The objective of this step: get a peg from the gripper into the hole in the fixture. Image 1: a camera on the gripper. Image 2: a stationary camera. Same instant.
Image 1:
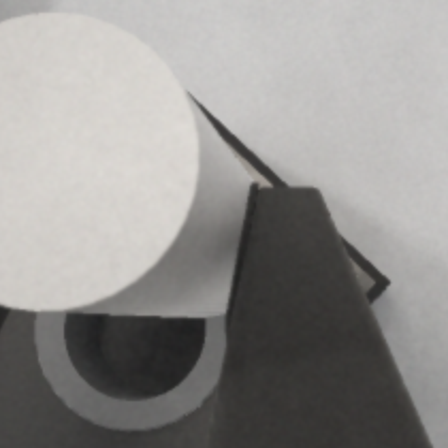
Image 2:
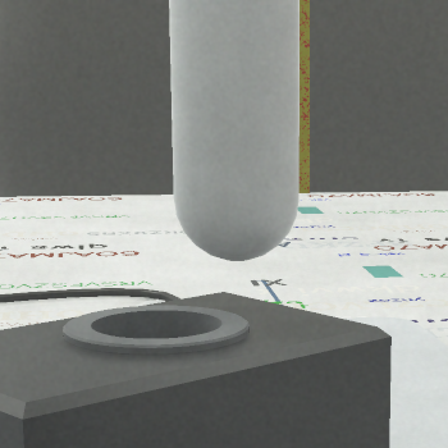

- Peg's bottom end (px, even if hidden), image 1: (209, 244)
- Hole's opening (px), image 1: (135, 328)
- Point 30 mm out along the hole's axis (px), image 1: (99, 329)
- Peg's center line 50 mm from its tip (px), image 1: (164, 220)
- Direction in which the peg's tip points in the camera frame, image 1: [0.00, 0.16, 0.99]
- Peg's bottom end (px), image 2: (237, 259)
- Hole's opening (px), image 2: (157, 323)
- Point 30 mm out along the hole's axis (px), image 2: (151, 142)
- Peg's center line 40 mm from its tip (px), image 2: (234, 21)
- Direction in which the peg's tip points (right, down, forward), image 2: [-0.02, 0.96, 0.26]
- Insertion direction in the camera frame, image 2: [-0.02, 0.96, 0.26]
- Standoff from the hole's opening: 9.0 mm
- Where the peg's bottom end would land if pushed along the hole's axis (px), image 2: (238, 309)
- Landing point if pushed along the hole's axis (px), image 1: (216, 247)
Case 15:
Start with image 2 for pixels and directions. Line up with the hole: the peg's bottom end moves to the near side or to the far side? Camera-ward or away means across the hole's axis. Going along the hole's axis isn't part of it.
Near side
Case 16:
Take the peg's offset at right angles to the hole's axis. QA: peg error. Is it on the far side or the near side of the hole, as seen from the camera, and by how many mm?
Far side, 10.3 mm
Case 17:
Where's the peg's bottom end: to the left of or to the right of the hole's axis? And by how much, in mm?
Right, 13.8 mm
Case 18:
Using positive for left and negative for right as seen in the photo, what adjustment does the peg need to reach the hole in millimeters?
+13.8 mm
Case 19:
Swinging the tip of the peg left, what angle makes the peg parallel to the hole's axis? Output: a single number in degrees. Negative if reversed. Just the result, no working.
0
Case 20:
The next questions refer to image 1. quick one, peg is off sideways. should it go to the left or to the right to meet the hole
to the left
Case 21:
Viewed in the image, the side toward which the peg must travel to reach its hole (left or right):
Left
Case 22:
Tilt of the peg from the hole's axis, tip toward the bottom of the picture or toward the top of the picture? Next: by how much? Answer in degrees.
0°
